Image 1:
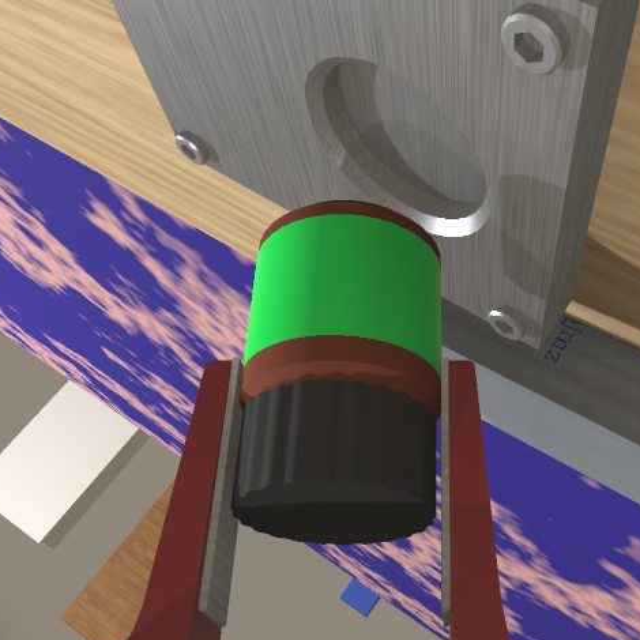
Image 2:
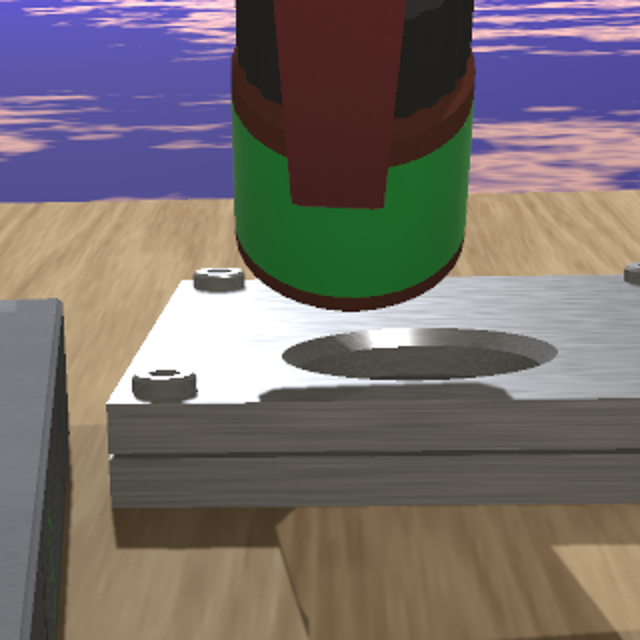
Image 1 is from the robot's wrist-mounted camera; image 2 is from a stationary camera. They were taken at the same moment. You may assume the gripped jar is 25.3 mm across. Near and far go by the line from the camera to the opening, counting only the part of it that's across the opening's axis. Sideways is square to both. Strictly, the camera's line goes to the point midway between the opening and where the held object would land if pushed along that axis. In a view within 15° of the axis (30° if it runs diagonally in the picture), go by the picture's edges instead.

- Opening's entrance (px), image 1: (395, 154)
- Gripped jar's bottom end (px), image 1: (351, 249)
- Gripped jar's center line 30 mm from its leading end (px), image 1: (339, 446)
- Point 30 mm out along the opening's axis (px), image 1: (258, 314)
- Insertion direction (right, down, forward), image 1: [0.56, -0.76, 0.34]
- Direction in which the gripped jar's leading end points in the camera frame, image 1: [0.00, -0.88, 0.48]
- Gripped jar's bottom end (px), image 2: (349, 245)
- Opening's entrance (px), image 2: (419, 352)
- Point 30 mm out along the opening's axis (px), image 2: (417, 80)
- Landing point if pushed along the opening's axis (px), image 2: (351, 354)
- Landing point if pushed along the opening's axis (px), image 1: (400, 190)
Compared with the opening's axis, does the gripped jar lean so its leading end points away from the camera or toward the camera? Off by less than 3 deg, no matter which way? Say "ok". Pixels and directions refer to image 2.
Away
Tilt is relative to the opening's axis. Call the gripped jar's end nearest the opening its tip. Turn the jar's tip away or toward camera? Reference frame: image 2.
toward
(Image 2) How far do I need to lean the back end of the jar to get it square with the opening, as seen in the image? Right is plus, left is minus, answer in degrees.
-2°
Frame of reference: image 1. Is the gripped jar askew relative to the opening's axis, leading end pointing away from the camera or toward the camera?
Away
